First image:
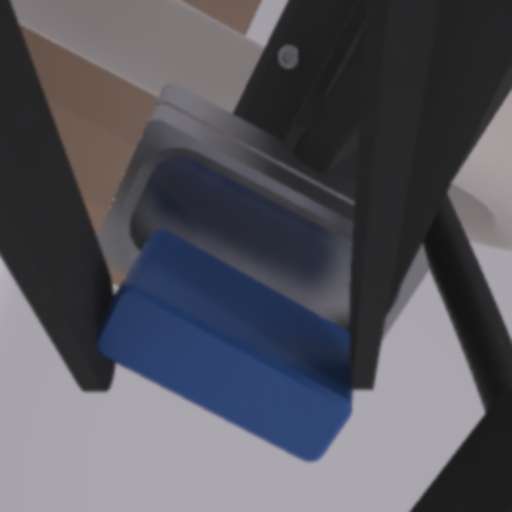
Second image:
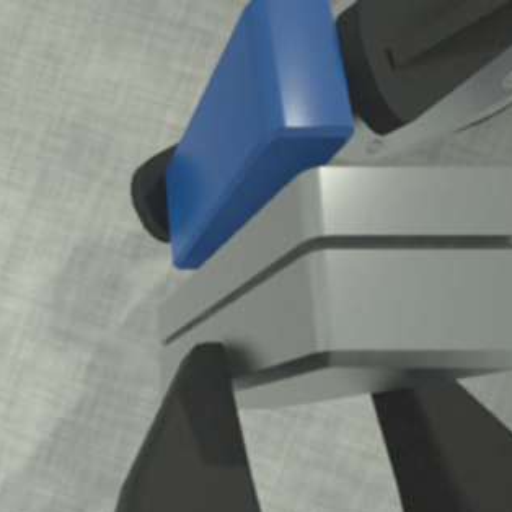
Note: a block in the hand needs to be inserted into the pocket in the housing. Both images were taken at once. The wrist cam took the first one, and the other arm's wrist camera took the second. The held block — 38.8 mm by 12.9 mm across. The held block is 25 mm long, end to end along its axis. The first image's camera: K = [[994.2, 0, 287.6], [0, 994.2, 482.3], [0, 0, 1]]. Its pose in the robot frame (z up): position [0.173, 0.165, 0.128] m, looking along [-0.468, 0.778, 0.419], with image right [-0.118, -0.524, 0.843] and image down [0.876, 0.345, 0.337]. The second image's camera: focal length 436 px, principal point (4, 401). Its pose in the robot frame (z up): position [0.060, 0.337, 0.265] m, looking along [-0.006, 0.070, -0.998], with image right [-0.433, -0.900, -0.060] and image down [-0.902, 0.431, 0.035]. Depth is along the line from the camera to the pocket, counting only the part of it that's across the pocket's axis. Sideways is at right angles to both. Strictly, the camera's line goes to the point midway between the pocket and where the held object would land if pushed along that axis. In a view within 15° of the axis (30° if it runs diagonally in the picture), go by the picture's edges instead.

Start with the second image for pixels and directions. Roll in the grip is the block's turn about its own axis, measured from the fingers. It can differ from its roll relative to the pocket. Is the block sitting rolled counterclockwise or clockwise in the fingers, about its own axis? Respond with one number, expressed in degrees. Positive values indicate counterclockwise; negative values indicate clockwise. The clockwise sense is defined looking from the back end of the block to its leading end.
-30.0
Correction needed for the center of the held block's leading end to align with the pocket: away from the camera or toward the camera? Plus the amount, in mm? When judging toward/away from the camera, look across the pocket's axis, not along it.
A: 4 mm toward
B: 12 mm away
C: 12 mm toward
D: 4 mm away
D
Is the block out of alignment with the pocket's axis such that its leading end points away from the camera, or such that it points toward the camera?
Toward
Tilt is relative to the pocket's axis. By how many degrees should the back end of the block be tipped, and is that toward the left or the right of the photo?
2.2°, toward the right.
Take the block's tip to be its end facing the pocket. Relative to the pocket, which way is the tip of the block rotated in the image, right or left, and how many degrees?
Right, 2.2 degrees
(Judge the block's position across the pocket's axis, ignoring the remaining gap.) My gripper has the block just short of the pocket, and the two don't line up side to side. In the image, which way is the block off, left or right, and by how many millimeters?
Left, 5 mm
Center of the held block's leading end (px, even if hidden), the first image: (244, 311)
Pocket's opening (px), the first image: (260, 260)
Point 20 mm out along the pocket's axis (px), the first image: (256, 312)
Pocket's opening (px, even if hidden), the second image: (279, 263)
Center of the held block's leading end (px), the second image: (243, 218)
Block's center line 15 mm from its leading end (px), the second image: (235, 147)
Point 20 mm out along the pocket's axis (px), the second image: (271, 159)
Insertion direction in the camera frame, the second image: [0.00, 0.99, -0.12]
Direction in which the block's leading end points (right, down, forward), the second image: [-0.01, 0.98, -0.21]
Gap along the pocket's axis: 8 mm
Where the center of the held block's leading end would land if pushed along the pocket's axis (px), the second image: (246, 262)
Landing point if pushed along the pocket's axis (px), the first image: (246, 290)
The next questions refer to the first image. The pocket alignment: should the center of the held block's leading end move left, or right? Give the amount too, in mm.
Right, 2 mm
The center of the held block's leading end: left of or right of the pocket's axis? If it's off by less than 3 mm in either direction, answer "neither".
neither
